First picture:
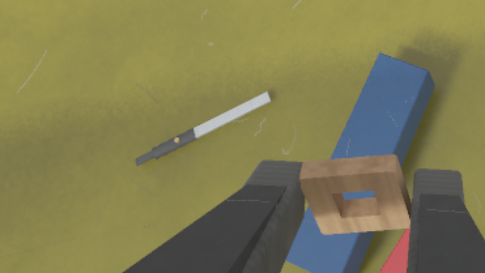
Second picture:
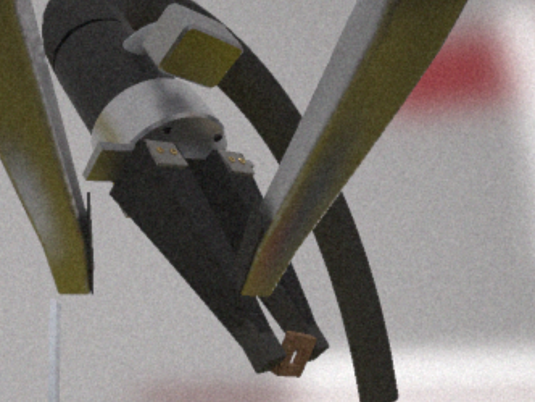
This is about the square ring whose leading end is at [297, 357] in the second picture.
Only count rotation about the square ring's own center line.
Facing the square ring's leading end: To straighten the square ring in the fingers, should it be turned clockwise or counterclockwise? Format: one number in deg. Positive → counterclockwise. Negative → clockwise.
13
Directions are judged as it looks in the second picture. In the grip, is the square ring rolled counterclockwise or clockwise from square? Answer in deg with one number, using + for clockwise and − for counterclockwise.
13
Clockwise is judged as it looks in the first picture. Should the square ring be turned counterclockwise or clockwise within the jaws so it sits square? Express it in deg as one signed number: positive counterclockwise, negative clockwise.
-13
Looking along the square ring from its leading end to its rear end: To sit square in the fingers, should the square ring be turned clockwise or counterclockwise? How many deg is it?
Counterclockwise, 13°
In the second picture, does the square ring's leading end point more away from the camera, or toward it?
Toward
